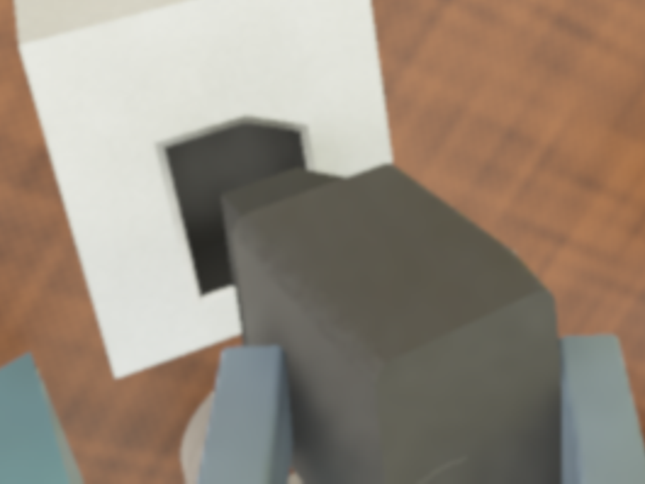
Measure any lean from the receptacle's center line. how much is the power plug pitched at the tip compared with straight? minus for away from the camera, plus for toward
-6.2°
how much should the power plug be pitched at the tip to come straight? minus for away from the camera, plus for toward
+6.2°
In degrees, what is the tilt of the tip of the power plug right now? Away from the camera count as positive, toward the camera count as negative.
+6.2°
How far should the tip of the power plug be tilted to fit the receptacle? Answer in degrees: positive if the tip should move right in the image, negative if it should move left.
+12.5°
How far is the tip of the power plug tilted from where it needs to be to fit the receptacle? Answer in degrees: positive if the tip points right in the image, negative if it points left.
-12.5°
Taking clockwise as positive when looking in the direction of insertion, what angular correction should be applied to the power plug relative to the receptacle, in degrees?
-5.1°
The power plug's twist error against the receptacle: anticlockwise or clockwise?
The twist error is clockwise.
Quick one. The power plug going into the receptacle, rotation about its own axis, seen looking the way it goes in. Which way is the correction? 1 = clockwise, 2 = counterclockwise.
2
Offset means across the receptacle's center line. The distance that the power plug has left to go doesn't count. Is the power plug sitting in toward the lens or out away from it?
out
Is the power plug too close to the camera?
No.
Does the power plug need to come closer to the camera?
Yes.
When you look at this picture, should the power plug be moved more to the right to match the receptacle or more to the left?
left
